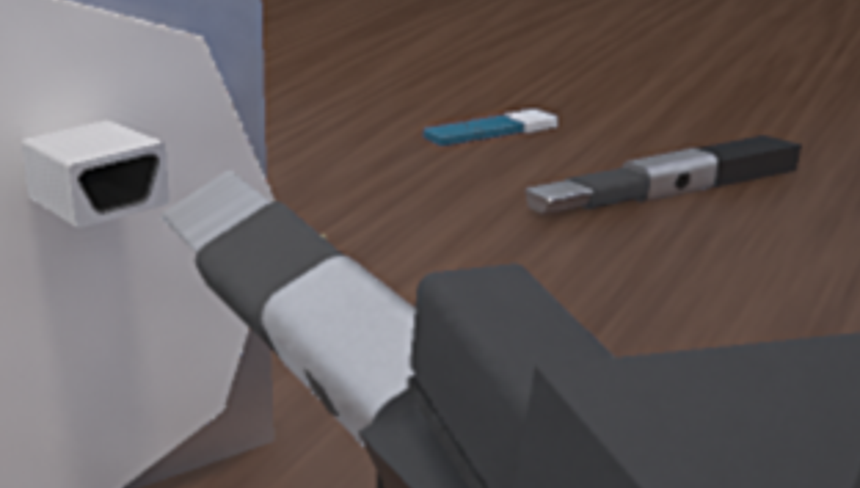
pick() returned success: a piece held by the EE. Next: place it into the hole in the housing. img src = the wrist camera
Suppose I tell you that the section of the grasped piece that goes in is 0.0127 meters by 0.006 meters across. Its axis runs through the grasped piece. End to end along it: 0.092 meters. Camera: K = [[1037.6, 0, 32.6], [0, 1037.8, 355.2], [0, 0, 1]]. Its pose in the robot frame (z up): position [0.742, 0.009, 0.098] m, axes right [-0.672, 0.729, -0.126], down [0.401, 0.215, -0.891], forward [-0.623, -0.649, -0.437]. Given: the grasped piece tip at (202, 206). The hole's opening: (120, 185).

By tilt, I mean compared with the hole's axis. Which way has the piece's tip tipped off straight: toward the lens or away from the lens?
Away from the lens, by 3°.

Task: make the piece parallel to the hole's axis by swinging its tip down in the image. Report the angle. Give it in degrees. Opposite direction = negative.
9

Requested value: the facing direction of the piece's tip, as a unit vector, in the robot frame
[-0.54, -0.83, 0.09]

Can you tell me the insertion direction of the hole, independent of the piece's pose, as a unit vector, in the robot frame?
[-0.43, -0.90, 0.00]

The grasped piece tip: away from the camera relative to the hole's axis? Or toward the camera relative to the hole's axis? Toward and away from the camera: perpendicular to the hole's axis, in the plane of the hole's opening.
Away

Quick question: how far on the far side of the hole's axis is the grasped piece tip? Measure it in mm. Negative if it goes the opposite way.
3.8

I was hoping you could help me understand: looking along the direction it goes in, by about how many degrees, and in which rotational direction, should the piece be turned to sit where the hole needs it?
24° clockwise

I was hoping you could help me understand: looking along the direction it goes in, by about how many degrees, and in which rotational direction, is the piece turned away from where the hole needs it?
24° counterclockwise

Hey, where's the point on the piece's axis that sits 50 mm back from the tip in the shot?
(378, 367)

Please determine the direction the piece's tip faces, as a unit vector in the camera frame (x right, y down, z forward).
[-0.25, -0.48, 0.84]

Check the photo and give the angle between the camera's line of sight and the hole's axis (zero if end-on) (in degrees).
30°

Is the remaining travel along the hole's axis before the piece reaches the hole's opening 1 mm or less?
No

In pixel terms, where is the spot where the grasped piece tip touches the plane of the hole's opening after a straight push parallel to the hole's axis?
(145, 179)
